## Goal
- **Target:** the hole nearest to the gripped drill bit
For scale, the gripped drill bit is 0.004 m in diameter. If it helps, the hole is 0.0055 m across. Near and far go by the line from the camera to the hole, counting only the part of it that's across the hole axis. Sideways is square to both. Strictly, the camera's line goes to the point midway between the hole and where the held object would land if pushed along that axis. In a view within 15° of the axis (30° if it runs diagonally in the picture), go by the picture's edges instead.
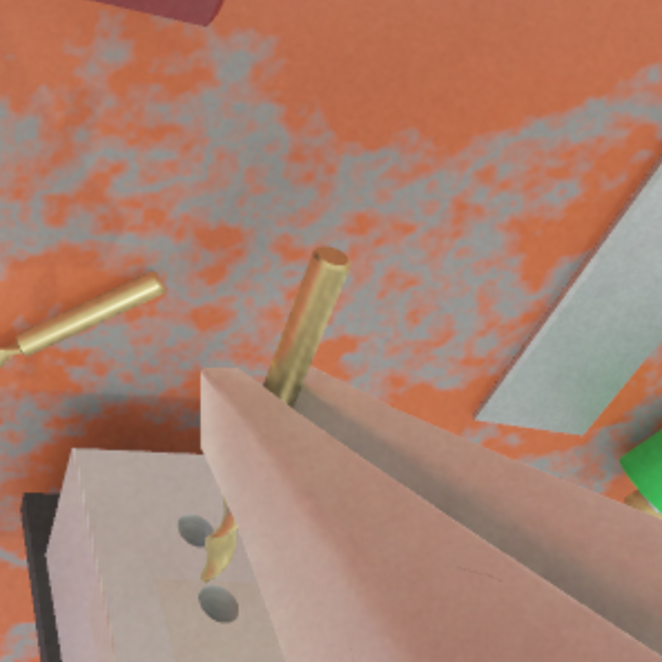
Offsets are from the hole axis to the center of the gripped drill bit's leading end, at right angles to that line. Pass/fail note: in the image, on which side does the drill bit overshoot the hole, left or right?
Left
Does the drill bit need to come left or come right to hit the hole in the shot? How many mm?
Right, 3 mm
